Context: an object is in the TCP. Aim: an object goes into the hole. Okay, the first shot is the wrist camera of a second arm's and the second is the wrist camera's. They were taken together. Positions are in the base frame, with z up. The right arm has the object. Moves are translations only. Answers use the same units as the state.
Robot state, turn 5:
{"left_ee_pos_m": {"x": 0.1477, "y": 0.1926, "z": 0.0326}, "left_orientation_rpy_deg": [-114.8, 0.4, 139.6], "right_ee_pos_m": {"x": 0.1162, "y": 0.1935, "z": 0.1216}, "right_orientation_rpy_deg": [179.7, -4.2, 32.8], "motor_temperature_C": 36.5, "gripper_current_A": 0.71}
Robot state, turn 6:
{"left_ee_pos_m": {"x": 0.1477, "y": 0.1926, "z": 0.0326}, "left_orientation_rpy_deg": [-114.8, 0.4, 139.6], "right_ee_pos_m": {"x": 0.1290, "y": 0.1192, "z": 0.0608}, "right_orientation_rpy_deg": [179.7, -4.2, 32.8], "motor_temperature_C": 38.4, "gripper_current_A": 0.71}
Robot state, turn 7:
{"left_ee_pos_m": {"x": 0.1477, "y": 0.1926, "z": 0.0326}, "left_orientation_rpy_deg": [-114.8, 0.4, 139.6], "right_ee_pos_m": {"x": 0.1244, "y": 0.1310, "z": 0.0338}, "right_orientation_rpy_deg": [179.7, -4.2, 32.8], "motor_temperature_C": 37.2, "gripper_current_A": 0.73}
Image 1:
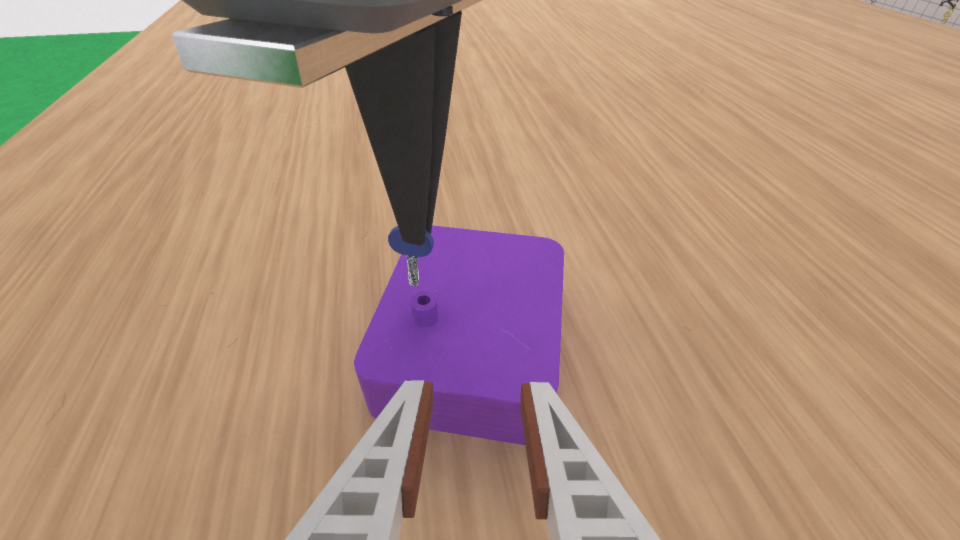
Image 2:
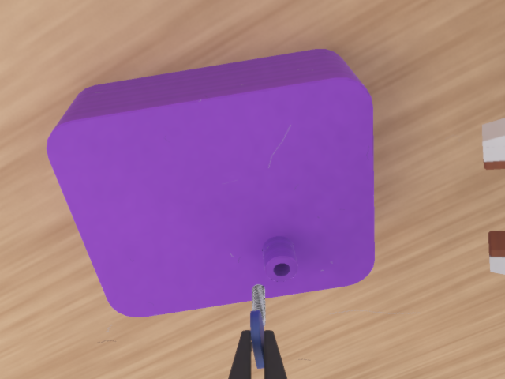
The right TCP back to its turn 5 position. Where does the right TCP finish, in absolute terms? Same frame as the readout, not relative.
{"x": 0.1162, "y": 0.1935, "z": 0.1216}

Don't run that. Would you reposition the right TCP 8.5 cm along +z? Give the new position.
{"x": 0.1244, "y": 0.1310, "z": 0.1188}

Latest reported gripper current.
0.73 A
